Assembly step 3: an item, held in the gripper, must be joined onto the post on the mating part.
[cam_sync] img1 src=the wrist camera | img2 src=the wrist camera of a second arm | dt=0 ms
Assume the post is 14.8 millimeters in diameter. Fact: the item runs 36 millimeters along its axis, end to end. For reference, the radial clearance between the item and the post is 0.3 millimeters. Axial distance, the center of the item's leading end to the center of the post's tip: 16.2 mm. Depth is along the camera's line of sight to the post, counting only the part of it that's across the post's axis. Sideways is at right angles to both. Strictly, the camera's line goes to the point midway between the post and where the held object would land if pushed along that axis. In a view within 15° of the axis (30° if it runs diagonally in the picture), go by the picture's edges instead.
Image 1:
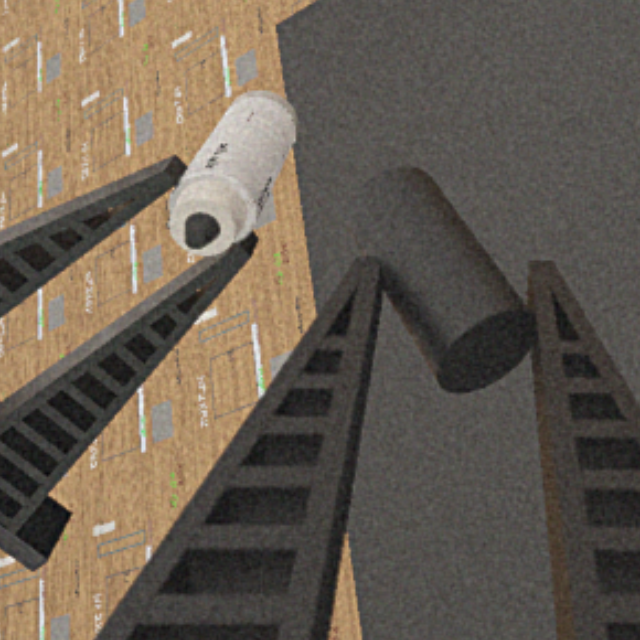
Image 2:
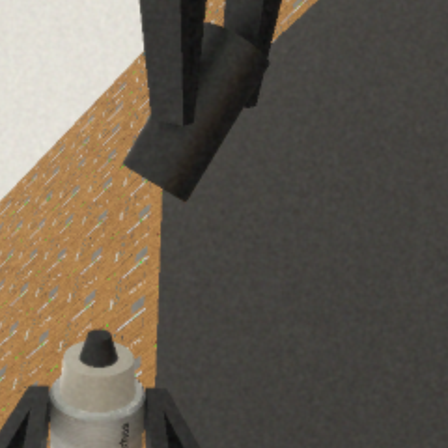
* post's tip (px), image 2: (99, 334)

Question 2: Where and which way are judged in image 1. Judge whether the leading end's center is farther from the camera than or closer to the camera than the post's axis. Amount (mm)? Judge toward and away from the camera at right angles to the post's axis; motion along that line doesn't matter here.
closer, 31.6 mm

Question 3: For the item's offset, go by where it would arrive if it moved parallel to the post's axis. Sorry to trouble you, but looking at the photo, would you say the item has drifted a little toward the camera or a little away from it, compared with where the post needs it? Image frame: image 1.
toward
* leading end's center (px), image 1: (391, 204)
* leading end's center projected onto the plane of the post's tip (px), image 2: (149, 249)
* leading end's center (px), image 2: (153, 183)

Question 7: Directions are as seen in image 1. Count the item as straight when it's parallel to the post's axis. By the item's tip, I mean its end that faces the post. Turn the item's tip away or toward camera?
away
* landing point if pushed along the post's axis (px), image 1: (398, 165)

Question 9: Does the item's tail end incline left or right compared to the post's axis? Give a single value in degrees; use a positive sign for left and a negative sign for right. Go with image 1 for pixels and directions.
-32

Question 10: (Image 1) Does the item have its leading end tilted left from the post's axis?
yes
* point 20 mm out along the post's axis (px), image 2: (101, 233)
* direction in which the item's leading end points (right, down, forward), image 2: [-0.51, 0.85, 0.15]
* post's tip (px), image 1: (195, 240)
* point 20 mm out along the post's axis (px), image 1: (161, 298)
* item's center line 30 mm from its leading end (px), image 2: (223, 67)
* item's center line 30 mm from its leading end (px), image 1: (471, 326)
